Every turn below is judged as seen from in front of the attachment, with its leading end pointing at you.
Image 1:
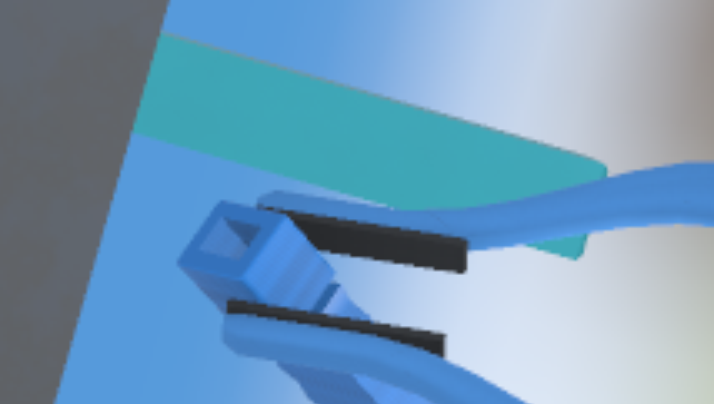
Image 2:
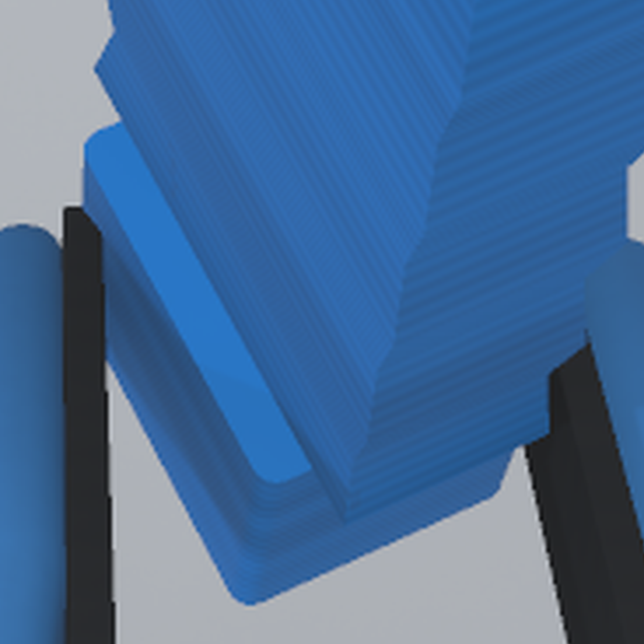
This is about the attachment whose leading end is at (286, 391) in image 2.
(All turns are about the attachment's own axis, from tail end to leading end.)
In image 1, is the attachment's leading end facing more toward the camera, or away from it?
Toward

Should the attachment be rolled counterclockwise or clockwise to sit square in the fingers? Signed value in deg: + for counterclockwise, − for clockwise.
25.7
